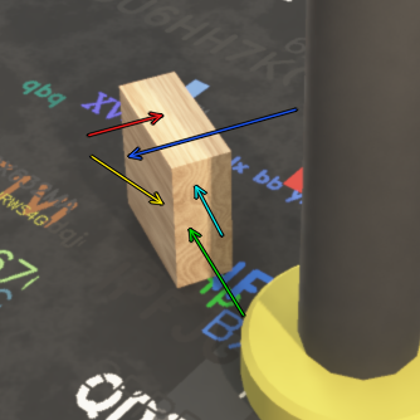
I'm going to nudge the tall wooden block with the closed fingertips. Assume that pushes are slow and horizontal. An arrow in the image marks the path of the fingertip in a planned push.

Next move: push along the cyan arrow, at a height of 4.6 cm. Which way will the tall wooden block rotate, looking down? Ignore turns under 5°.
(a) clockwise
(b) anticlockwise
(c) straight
c
